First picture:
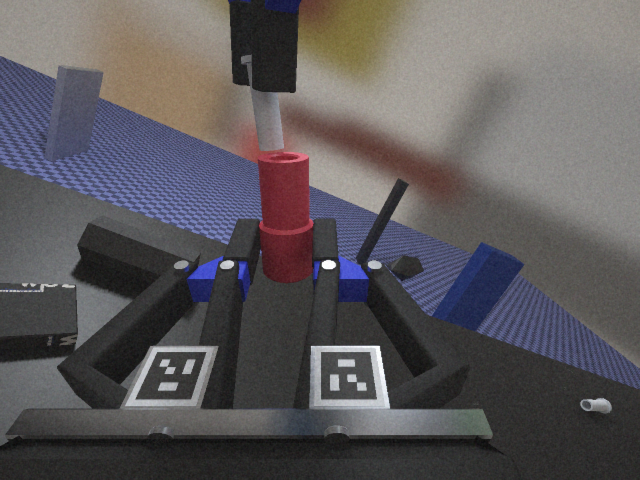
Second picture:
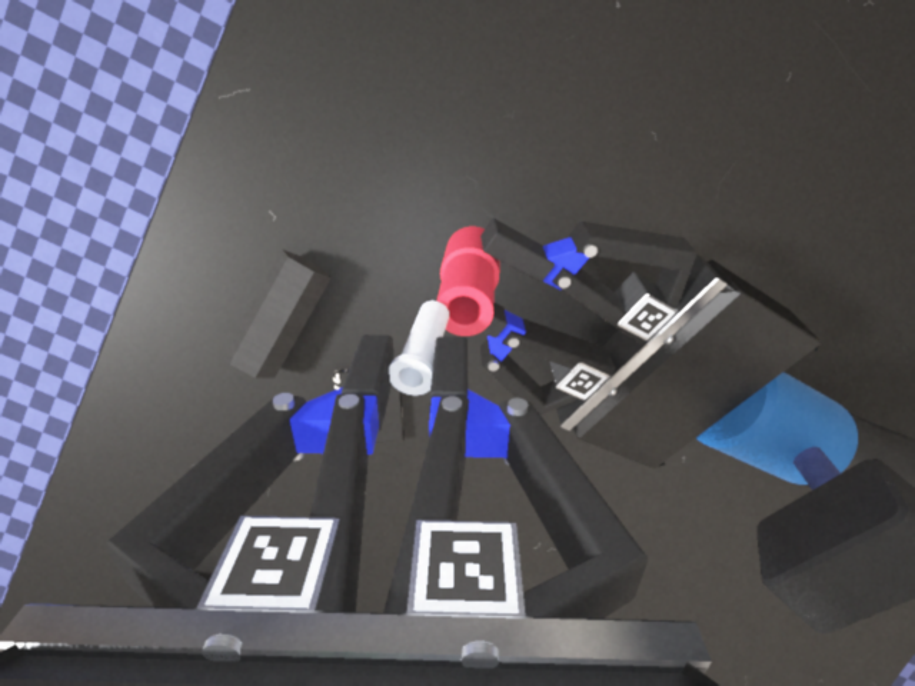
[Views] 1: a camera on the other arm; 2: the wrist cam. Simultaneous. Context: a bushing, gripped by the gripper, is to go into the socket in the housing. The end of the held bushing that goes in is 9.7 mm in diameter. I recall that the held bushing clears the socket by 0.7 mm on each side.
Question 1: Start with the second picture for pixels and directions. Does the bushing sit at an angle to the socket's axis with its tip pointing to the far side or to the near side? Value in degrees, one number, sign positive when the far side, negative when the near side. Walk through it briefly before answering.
If it were straight, the bushing would be seen about 32° from end-on
It's seen about 36° from end-on
Its tail end leans 36 - 32 = 4° to the far side, so its tip points to the near side
Answer: -4
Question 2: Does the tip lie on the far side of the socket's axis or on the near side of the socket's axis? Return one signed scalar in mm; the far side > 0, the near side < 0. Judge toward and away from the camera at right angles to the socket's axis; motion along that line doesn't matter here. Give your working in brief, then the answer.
The second picture: tip at [434, 313], socket at [464, 311]
The first picture: tip at [271, 148], socket at [283, 157]
Let g be the gap along the axis, d the offset away from the second picture's camera, and s the offset to the right in the second picture
s ≈ -9.4 mm
In the second picture it looks 2.1 mm out along the axis: 0.51 g + 0.86 d + 0.05 s = 2.1
In the first picture it looks 3.2 mm out along the axis: 0.98 g - 0.05 d - 0.2 s = 3.2
Solving: g = 1.5 mm, d = 2.1 mm
Answer: 2.1
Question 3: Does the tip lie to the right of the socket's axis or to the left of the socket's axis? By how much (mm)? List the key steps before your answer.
Tip at [434, 313], socket at [464, 311]
Gap along the axis ≈ 1.5 mm
Pushed straight in, it lands at [435, 311]
Its miss has a component of 28.3 px left
Scale that way ≈ 3.02 px/mm
Offset = 28.3 / 3.02 = 9.4 mm
Answer: Left, 9.4 mm
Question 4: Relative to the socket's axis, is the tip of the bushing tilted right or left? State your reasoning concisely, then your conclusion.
Tip at [434, 313]
30 mm back along its center line: [412, 372]
If it were straight, that would be at [420, 368]
The difference has a component of 7.5 px left
At about 3.57 px/mm, that's 7.5 / 3.57 = 2.1 mm
Its tail end leans asin(2.1 / 30) = 4° that way, so its tip points right
Answer: Right
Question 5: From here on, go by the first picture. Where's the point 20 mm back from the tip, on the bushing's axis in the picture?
[264, 93]
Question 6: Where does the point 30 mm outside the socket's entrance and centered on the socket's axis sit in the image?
[279, 67]
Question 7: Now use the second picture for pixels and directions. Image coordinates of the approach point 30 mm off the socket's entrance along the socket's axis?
[455, 366]
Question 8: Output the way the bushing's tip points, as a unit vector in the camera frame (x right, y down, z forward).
[0.17, -0.60, 0.79]
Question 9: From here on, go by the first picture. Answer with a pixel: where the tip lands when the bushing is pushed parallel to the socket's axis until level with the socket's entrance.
[272, 152]
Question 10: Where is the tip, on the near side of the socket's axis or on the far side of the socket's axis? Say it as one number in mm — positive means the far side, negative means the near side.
8.6
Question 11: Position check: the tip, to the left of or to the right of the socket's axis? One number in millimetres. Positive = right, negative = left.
-4.2
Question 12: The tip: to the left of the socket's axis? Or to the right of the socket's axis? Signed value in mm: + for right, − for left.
-4.2
